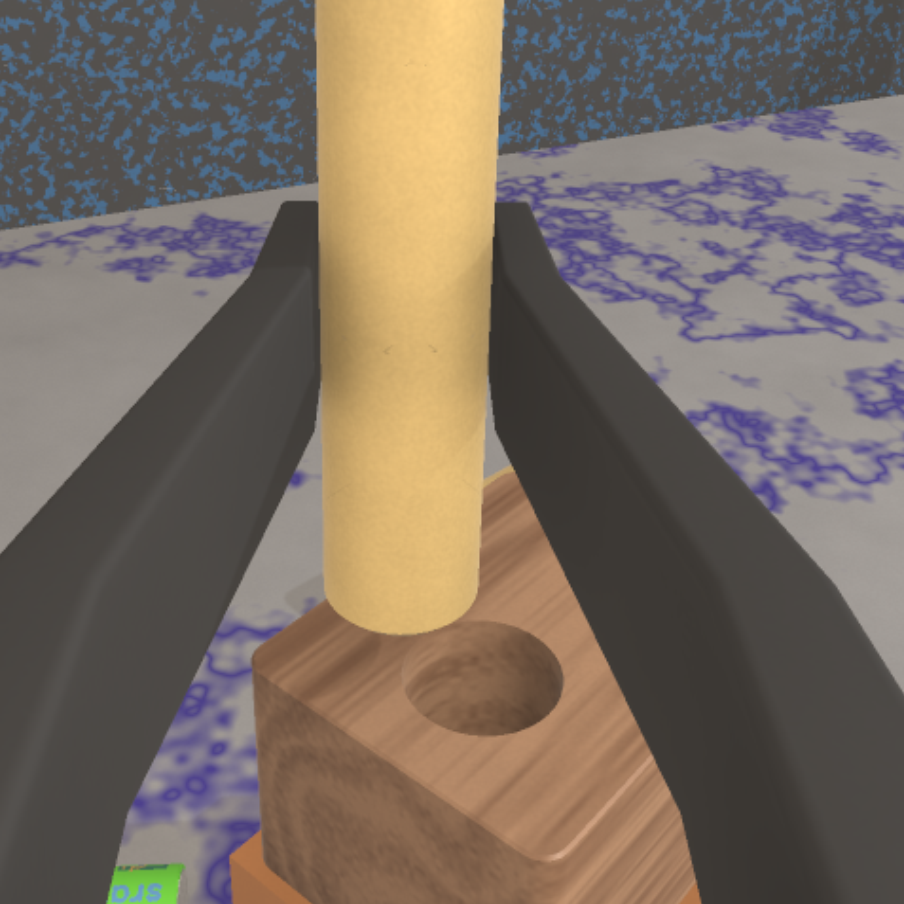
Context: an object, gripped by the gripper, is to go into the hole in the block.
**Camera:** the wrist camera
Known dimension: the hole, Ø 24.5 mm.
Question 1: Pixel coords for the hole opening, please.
(482, 675)

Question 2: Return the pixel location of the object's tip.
(400, 592)

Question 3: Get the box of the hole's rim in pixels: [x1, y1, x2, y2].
[401, 620, 563, 736]

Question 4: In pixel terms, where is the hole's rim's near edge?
(483, 736)

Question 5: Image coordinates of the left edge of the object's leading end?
(337, 590)

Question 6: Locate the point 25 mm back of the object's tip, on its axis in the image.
(402, 454)

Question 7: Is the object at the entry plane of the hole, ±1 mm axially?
no

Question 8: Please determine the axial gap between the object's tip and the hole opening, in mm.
9 mm

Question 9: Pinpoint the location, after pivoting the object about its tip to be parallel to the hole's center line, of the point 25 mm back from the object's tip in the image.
(400, 454)

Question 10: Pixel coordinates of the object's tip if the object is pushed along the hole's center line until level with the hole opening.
(400, 637)

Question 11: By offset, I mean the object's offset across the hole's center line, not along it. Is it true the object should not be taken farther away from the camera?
Yes

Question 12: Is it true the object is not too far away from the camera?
No

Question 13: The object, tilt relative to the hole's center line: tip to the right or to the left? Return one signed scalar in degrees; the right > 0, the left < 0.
-1

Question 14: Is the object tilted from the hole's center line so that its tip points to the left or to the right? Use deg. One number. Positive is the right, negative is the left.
-1

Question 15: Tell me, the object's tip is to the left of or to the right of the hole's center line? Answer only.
left

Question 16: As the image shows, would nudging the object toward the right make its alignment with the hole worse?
No
